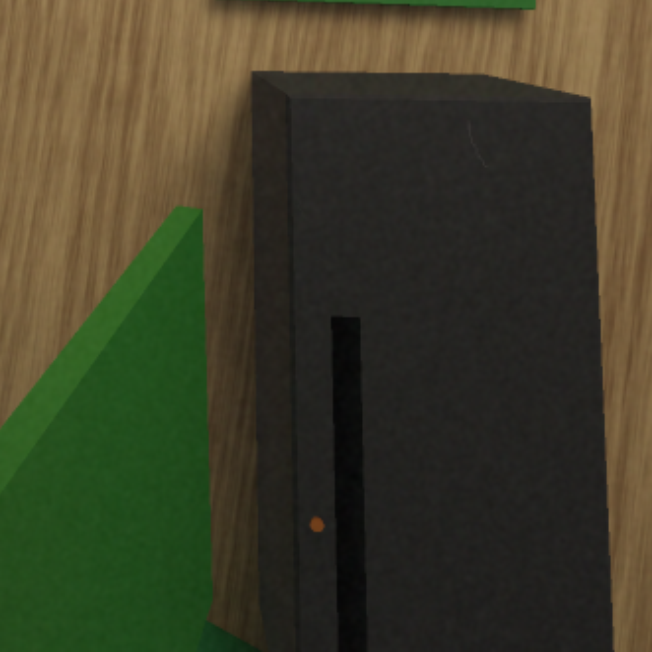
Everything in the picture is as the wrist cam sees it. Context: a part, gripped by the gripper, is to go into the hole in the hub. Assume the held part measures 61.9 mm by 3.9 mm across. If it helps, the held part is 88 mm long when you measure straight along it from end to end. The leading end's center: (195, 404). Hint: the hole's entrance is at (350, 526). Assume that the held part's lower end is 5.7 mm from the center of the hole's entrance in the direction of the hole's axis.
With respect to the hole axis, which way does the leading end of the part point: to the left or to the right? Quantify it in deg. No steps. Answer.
Right, 21.8 deg
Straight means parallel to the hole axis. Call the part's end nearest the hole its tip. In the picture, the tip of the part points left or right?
right
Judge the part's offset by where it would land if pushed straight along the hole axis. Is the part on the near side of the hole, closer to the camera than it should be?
Yes
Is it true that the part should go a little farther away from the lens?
Yes
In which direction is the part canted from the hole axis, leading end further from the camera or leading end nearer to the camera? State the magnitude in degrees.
Nearer, 3.8 deg
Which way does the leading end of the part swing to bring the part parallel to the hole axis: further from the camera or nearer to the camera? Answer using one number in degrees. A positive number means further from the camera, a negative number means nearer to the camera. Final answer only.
3.8
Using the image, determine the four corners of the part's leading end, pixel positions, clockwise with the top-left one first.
(177, 204), (202, 208), (213, 599), (188, 590)
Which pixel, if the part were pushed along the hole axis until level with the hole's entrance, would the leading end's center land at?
(192, 387)
